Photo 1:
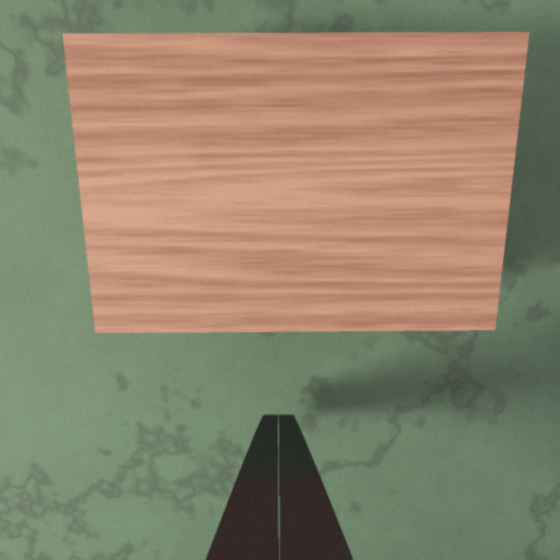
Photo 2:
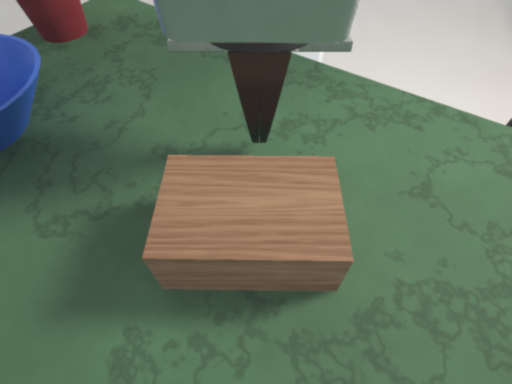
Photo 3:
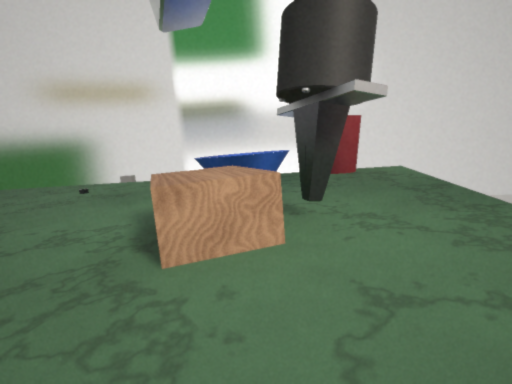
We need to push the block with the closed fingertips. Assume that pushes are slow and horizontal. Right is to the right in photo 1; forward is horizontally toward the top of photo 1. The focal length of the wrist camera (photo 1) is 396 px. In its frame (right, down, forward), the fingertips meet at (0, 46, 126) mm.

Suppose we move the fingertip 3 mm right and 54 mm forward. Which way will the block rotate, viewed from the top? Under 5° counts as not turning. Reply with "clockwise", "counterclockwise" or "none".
none

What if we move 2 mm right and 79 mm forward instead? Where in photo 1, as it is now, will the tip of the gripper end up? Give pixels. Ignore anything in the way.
(284, 167)

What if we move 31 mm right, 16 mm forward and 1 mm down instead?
(378, 379)
